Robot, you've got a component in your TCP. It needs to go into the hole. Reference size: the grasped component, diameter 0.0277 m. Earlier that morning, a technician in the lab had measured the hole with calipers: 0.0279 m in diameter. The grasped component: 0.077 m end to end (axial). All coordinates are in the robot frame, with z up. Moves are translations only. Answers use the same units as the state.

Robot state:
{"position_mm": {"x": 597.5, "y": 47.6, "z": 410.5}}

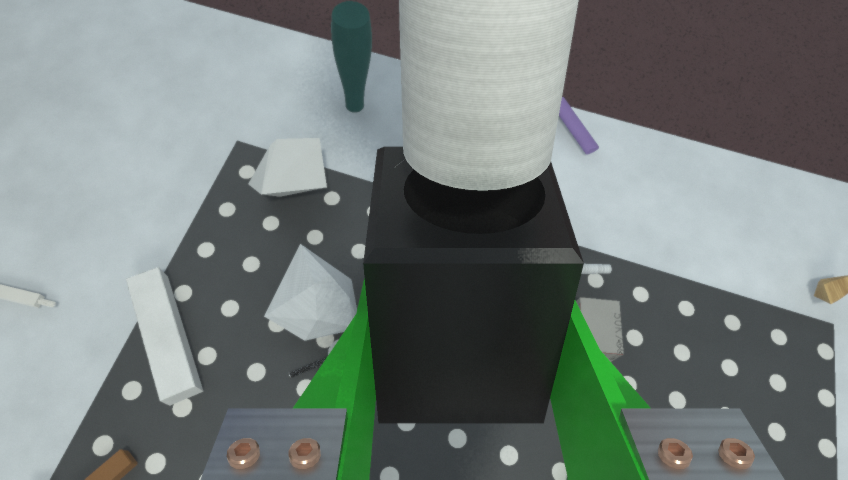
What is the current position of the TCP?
{"x": 597.5, "y": 47.6, "z": 410.5}
